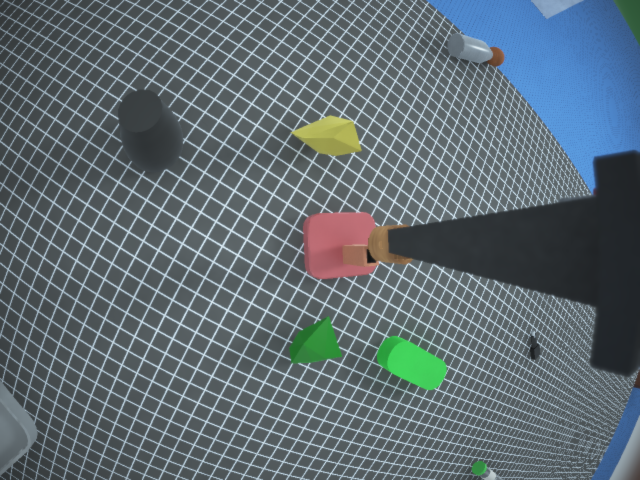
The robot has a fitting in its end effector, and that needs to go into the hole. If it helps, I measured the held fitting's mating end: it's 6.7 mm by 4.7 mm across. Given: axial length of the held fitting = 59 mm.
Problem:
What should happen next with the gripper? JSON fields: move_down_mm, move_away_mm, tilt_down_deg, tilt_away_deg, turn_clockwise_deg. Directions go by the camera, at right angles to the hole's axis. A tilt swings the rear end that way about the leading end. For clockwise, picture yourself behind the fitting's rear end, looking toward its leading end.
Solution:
{"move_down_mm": 6.7, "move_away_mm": 0.4, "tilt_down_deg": 0, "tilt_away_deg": 0, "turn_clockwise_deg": 0}

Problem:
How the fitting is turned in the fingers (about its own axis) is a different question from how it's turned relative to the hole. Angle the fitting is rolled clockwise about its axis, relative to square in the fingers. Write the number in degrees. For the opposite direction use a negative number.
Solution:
0

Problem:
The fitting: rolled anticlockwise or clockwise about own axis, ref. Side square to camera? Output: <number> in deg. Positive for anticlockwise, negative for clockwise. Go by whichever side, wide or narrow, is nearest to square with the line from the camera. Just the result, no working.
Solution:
+4
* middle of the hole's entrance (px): [371, 255]
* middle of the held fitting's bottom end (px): [371, 243]
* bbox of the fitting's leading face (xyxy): [367, 237, 375, 250]
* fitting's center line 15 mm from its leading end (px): [385, 244]
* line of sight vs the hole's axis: 29 degrees
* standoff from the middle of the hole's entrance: 0.1 mm
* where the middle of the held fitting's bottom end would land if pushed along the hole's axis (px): [371, 243]
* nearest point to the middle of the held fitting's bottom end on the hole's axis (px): [371, 255]
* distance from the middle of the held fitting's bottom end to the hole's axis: 6.7 mm
